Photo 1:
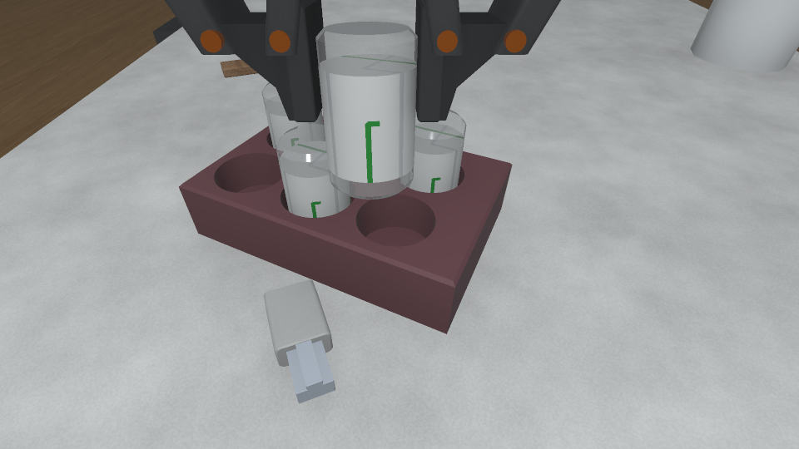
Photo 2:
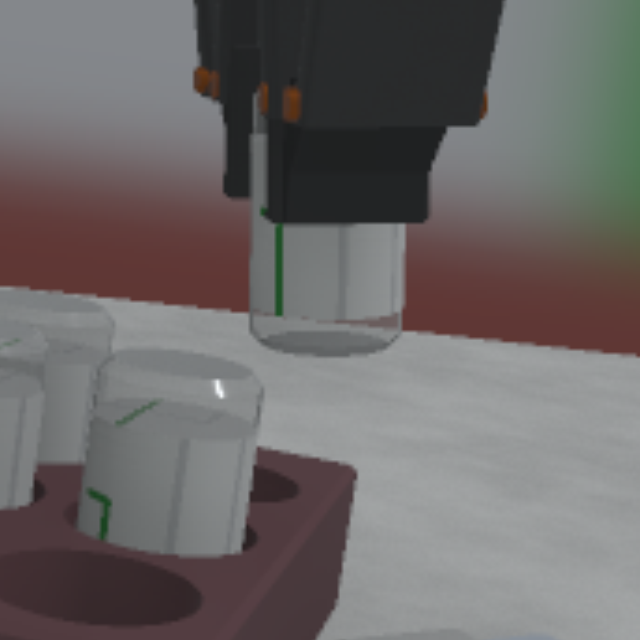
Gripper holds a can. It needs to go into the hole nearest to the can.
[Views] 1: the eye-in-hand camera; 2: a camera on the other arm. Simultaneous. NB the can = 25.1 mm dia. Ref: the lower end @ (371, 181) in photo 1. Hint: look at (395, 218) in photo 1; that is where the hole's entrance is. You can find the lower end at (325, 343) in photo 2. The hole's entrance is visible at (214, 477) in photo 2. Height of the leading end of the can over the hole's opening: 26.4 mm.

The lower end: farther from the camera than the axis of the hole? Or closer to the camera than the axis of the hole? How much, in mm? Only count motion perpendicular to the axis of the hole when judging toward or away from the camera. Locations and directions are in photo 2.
Closer, 4 mm

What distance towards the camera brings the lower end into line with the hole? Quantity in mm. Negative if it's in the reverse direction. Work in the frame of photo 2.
-4

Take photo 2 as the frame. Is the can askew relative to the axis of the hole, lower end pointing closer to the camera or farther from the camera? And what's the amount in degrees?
Farther, 3 deg

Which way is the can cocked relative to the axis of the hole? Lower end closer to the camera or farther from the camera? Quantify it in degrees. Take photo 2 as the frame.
Farther, 3 deg

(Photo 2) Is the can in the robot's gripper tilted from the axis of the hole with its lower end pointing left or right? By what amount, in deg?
Right, 7 deg

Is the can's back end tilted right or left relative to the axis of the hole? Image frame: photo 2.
Left

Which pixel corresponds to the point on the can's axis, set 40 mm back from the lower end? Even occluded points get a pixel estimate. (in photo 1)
(367, 38)

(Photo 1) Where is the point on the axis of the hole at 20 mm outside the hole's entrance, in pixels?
(396, 174)

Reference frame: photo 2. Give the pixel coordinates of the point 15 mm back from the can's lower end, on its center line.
(327, 253)

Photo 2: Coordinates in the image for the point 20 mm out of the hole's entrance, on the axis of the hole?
(230, 363)

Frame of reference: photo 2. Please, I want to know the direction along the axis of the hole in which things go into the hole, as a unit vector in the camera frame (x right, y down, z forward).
[-0.14, 0.98, 0.15]

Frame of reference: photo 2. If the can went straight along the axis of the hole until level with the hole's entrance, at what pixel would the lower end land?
(301, 496)

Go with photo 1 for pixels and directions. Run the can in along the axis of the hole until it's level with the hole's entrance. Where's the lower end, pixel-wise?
(373, 243)

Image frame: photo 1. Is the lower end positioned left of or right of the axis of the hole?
Left

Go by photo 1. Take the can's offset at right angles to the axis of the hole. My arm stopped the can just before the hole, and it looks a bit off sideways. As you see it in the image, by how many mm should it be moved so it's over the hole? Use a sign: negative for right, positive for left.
-8 mm
